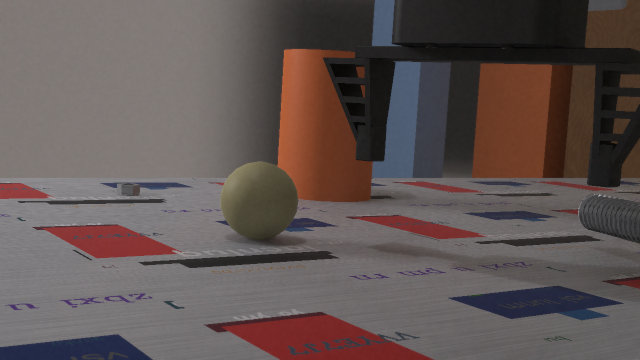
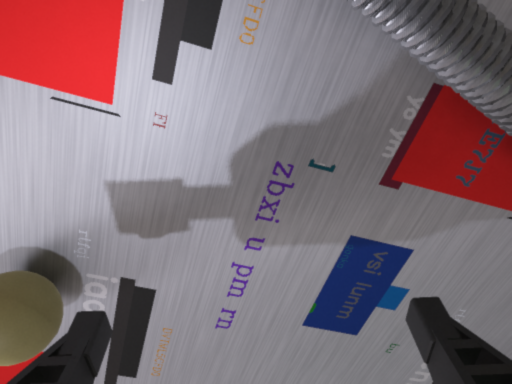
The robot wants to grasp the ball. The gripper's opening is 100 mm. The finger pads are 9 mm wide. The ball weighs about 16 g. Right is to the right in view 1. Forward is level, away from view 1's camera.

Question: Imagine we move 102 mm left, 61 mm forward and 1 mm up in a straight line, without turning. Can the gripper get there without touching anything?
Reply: Yes
